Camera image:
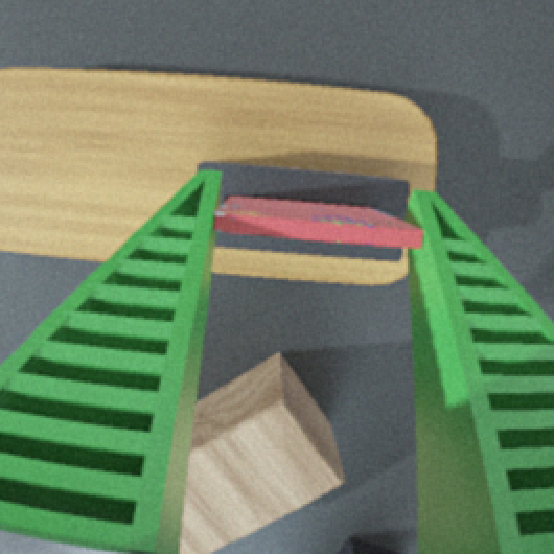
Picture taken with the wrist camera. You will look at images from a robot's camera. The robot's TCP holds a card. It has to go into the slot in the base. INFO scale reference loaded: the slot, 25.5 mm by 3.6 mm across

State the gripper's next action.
Move the card 1 mm down in the image. Then slide it straight in.
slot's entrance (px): [301, 212]
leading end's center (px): [302, 208]
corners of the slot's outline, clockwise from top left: [225, 195], [377, 208], [375, 229], [224, 216]
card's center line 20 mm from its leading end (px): [312, 220]
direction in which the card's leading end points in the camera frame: [0.00, -0.09, 1.00]
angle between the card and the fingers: 40°
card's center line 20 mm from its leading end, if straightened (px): [312, 221]
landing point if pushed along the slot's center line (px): [302, 208]
